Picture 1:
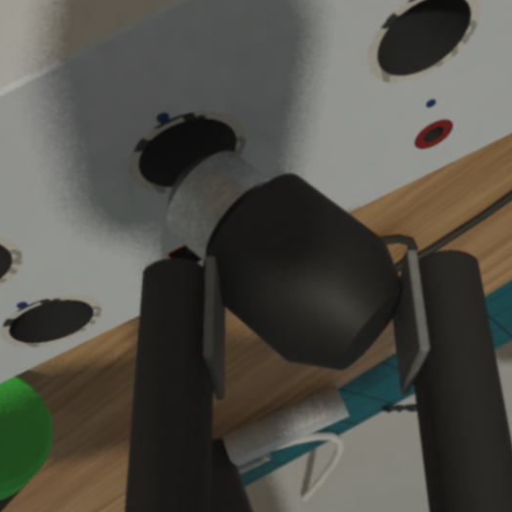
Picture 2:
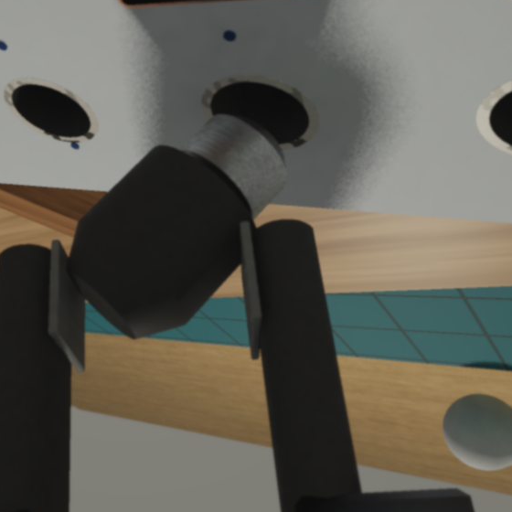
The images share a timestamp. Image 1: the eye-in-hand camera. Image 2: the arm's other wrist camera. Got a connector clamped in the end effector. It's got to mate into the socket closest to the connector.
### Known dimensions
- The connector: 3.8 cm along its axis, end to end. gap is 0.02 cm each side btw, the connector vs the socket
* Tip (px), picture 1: (194, 185)
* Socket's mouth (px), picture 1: (188, 154)
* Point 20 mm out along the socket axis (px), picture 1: (227, 248)
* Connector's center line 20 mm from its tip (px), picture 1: (282, 256)
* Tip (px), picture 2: (256, 143)
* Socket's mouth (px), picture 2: (258, 114)
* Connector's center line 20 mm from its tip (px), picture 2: (178, 224)
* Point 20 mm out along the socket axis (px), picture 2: (230, 211)
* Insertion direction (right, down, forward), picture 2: [0.31, -0.85, 0.42]
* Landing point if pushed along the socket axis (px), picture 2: (264, 114)
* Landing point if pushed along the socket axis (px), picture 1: (183, 157)
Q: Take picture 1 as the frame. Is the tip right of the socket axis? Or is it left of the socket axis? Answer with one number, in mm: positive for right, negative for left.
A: -1
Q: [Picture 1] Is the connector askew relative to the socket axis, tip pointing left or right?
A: Left
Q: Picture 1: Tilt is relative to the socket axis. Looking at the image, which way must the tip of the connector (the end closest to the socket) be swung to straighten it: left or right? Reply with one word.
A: right
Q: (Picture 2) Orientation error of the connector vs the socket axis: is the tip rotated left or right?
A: Right
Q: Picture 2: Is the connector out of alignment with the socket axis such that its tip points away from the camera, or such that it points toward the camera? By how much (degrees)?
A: 5 degrees toward
